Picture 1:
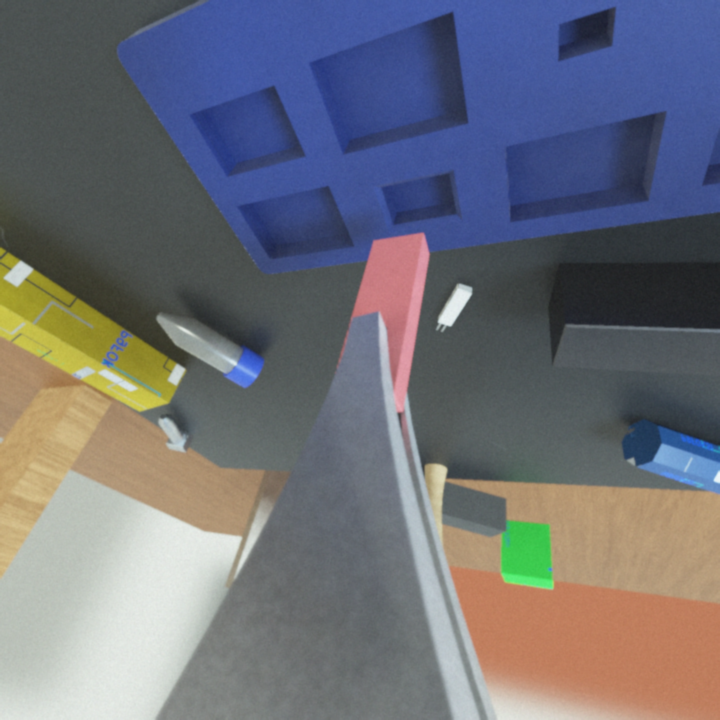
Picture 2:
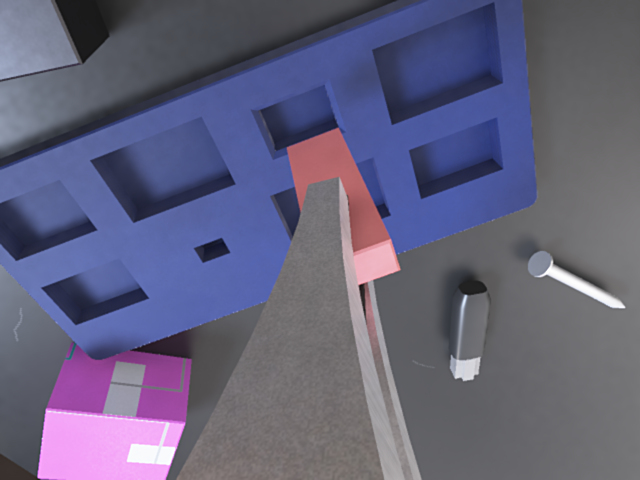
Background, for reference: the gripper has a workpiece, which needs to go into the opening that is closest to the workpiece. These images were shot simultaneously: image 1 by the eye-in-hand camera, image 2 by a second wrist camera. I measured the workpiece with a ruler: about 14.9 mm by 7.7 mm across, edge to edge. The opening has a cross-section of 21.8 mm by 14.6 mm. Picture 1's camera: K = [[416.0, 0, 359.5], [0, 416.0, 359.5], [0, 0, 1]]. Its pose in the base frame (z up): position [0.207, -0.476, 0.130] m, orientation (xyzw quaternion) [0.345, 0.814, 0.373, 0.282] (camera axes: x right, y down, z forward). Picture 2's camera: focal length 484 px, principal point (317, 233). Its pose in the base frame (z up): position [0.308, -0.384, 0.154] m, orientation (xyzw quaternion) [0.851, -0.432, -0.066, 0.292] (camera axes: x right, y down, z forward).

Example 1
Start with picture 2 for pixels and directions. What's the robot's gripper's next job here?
It's lined up and straight, so slide it straight in.

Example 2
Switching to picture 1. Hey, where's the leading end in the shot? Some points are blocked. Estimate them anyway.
(401, 246)

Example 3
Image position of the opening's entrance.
(418, 203)

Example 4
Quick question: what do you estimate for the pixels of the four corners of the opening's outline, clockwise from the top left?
(380, 190), (448, 176), (456, 217), (392, 228)

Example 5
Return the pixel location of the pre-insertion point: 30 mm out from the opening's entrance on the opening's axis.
(405, 266)

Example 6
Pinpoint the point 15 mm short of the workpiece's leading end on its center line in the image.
(393, 282)

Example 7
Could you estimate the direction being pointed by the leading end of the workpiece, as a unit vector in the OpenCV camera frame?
[0.20, -0.80, 0.56]

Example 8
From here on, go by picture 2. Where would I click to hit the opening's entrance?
(299, 121)

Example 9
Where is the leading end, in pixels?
(316, 149)

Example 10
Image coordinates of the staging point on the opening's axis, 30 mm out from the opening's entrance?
(312, 163)

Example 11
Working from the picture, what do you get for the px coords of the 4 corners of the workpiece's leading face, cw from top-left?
(288, 147), (337, 129), (344, 150), (297, 168)

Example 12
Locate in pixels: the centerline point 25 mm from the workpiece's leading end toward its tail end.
(331, 193)

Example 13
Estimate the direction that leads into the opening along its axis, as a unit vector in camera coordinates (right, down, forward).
[-0.14, -0.55, 0.82]

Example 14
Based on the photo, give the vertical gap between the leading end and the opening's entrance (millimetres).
21.6 mm

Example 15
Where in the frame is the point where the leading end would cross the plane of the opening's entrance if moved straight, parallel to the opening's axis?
(307, 120)

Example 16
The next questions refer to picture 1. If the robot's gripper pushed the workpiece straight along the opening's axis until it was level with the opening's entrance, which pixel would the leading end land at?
(411, 203)

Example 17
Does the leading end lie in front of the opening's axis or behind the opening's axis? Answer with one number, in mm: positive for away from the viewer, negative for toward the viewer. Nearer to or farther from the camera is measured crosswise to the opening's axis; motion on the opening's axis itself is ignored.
+0.2
